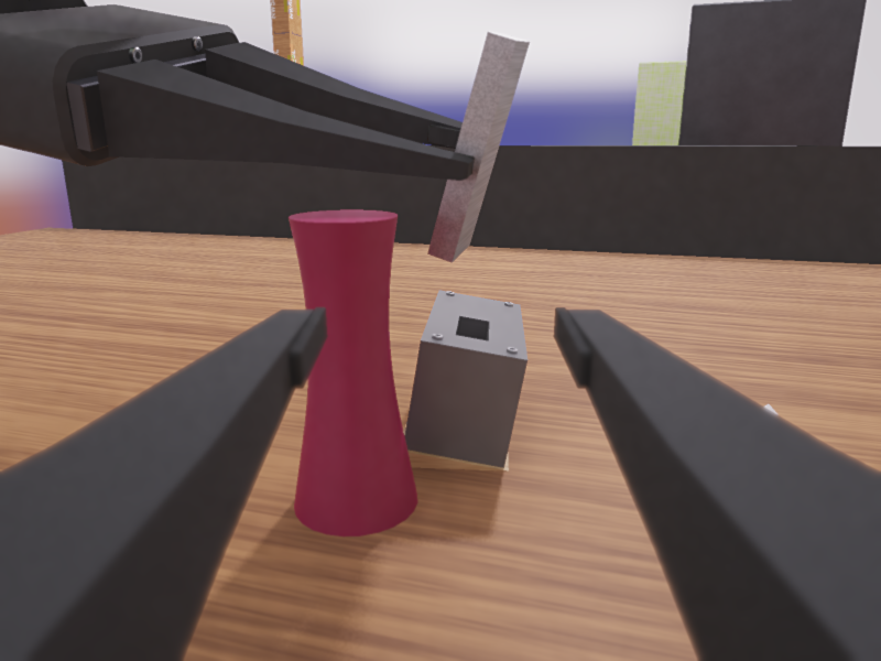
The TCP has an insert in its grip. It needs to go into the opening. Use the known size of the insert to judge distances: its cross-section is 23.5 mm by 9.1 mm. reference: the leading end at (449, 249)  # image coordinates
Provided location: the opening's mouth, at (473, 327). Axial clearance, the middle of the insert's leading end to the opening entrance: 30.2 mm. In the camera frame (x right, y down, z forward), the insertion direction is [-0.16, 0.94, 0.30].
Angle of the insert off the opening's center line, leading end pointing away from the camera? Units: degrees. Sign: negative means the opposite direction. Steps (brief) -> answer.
If it were straight, the insert would be seen about 80° from end-on
It's seen about 71° from end-on
Its tail end leans 80 - 71 = 9° toward the camera, so its leading end points away from the camera
Answer: 9
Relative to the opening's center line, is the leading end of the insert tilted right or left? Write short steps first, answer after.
Leading end at (449, 249)
50 mm back along its center line: (489, 108)
If it were straight, that would be at (474, 103)
The difference has a component of 16.3 px right
At about 3.03 px/mm, that's 16.3 / 3.03 = 5.4 mm
Its tail end leans asin(5.4 / 50) = 6° that way, so its leading end points left
Answer: left
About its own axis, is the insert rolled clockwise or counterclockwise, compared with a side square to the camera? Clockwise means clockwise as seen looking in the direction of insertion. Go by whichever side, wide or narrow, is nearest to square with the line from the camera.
clockwise
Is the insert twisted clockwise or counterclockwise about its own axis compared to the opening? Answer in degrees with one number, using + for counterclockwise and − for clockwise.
-11
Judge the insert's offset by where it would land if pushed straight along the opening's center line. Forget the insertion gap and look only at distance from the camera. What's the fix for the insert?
Move it away from the camera.
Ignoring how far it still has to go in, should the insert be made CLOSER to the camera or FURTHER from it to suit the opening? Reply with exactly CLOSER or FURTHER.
FURTHER
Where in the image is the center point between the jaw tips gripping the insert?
(483, 155)
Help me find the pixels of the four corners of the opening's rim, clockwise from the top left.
(459, 315), (489, 321), (488, 341), (455, 335)
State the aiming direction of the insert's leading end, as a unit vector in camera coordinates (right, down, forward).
[-0.25, 0.86, 0.44]
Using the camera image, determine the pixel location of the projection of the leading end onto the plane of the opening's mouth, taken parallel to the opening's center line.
(435, 329)
